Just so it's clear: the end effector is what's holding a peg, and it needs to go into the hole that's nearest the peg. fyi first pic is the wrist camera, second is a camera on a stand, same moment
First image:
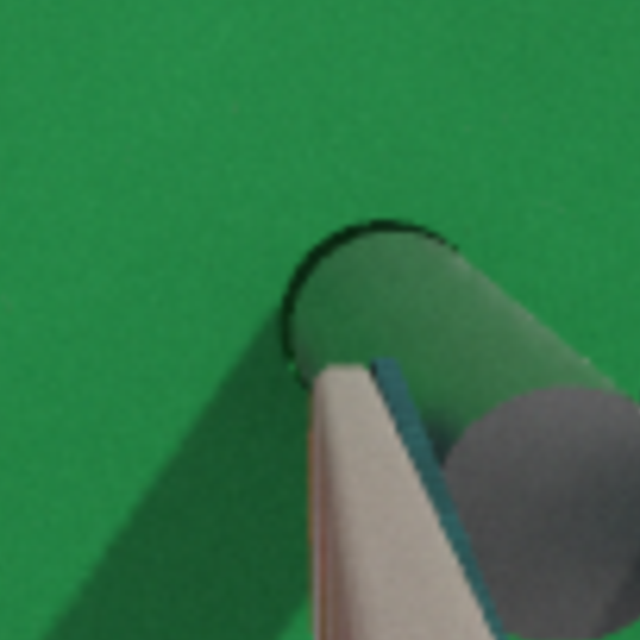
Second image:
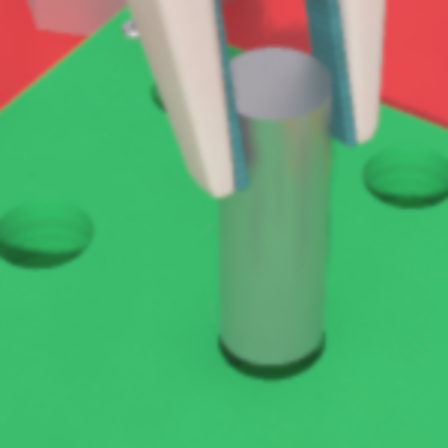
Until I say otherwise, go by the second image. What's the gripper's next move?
It's lined up and straight, so guide it straight in.
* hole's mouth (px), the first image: (382, 321)
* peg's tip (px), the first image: (392, 330)
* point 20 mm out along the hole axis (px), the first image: (452, 399)
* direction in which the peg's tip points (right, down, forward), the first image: [0.00, -0.12, 0.99]
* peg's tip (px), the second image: (271, 325)
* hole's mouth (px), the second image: (272, 339)
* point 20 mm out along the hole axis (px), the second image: (273, 226)
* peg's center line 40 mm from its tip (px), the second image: (274, 84)
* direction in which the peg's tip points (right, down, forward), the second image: [-0.04, 0.83, 0.55]
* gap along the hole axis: 2.7 mm
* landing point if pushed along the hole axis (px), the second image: (271, 339)
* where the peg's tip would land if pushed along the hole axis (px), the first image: (383, 321)
